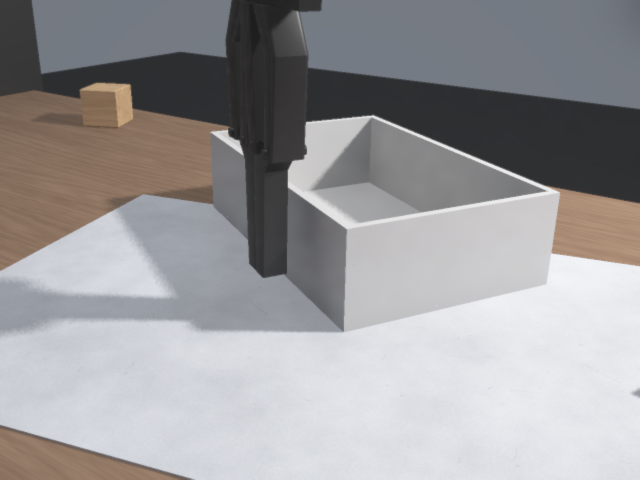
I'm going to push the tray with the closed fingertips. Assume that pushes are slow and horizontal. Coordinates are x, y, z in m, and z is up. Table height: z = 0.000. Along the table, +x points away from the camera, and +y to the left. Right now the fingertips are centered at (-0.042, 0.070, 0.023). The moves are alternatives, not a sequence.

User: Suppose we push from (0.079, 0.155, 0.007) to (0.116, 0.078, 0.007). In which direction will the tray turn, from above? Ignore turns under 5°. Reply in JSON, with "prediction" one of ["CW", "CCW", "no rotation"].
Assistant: {"prediction": "CW"}

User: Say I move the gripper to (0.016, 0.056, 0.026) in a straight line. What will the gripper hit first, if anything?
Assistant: The tray

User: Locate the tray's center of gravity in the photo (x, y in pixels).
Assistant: (361, 213)

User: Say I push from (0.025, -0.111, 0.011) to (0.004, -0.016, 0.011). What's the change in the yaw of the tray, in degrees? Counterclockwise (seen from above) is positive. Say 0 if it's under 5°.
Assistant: -18

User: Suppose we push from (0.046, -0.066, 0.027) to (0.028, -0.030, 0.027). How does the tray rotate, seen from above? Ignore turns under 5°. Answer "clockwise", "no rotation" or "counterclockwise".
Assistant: clockwise

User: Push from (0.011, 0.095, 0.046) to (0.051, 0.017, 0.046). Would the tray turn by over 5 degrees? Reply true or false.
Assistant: false

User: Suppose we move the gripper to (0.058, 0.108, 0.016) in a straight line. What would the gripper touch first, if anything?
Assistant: Nothing

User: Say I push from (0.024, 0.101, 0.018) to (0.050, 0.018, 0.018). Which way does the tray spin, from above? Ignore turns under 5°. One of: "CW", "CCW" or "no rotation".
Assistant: no rotation

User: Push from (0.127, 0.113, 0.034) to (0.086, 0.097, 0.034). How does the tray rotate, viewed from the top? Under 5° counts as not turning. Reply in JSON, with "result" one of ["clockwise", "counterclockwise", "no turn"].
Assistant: {"result": "counterclockwise"}

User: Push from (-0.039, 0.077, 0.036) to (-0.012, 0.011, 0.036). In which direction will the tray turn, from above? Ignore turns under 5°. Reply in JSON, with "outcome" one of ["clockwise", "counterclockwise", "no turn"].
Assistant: {"outcome": "counterclockwise"}
